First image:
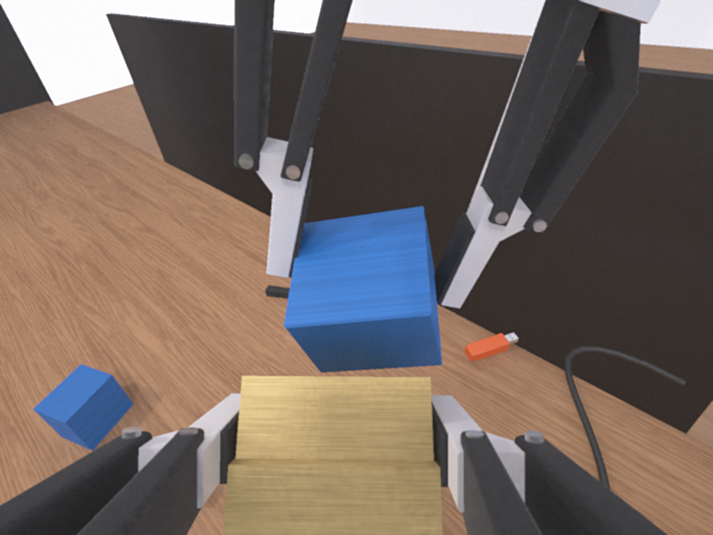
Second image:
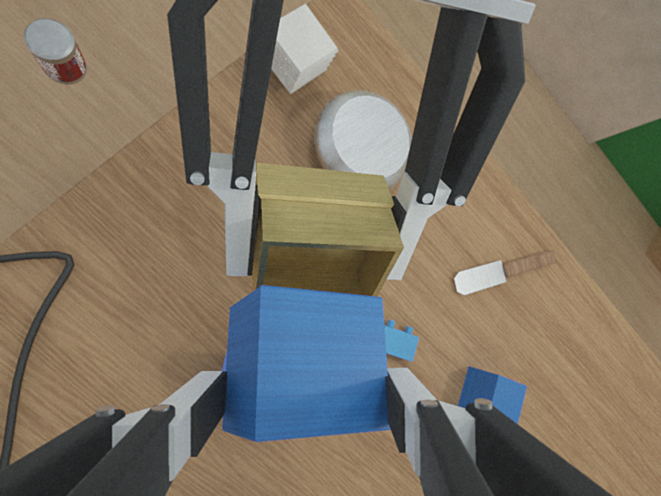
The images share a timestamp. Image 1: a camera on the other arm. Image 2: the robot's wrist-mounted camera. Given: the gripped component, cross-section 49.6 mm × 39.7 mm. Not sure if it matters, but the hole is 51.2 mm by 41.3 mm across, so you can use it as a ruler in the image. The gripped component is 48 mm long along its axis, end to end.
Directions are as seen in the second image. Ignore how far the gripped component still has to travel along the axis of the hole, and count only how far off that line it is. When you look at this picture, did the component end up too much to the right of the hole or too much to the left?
left
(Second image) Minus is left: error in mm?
-9.7 mm
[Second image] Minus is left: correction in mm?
9.7 mm
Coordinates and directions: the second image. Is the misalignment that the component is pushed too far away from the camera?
No
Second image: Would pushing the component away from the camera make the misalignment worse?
No
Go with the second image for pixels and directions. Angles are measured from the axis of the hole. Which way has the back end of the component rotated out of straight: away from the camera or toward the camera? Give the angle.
Away from the camera, 21°
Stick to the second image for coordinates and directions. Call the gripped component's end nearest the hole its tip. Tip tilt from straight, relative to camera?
21° toward the camera.
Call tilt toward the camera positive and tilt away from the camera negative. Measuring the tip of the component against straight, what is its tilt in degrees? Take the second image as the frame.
+21°
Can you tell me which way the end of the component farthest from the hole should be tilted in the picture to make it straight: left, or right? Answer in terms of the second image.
Right
